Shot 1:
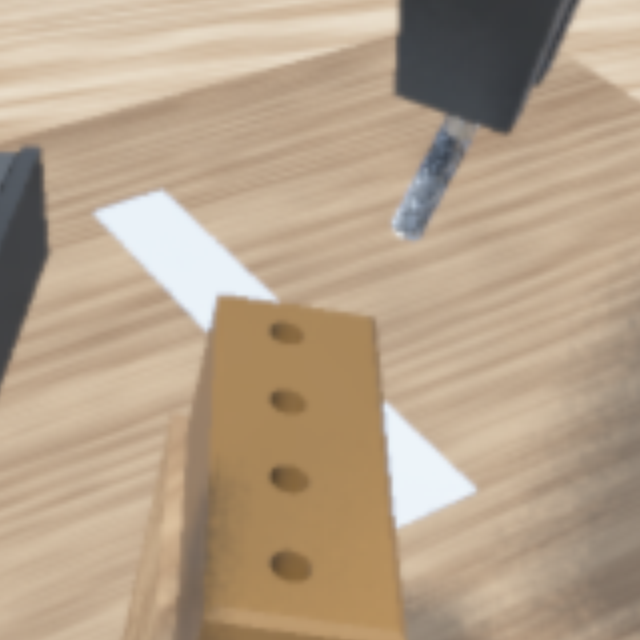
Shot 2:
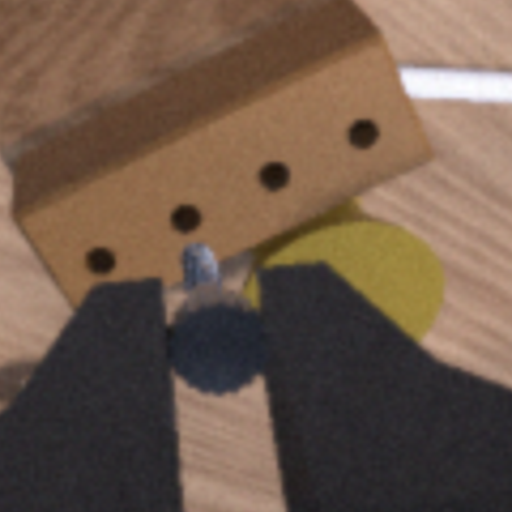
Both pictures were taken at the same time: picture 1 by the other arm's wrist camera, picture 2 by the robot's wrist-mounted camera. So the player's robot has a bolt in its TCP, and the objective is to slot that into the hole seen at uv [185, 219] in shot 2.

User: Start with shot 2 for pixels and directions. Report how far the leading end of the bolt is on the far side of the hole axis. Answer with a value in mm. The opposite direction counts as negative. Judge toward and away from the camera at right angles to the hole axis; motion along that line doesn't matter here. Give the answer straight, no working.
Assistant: -8.8

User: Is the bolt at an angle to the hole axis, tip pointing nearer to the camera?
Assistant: no

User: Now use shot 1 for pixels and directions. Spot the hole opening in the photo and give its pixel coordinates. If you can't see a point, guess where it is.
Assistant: (288, 401)

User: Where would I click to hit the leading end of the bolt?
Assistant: (405, 230)

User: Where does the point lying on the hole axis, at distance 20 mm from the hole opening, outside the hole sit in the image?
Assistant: (321, 265)

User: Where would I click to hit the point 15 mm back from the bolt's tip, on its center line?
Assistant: (458, 129)

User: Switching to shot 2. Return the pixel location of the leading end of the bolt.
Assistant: (196, 258)

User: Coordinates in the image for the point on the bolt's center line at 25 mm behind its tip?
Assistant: (215, 333)

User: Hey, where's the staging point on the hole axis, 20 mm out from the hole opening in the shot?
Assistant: (200, 287)

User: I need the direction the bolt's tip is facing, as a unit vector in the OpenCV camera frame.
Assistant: [-0.09, -0.40, 0.91]

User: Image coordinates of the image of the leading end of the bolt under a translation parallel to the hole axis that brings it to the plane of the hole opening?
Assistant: (176, 164)

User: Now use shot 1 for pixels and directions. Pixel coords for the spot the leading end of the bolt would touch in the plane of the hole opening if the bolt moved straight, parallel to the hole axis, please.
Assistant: (355, 425)
